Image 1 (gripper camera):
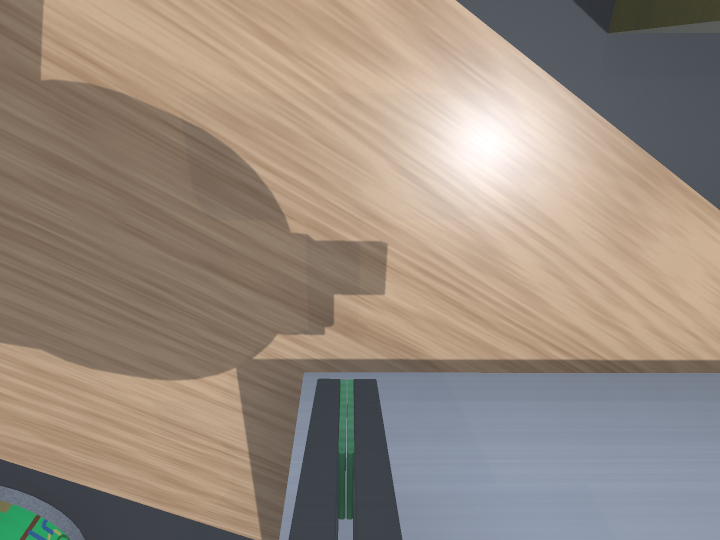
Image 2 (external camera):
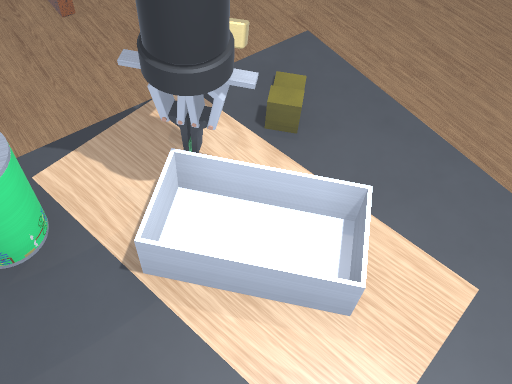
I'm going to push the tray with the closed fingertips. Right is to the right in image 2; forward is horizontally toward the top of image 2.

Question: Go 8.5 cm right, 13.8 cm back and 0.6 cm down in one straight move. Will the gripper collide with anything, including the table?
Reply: Yes.
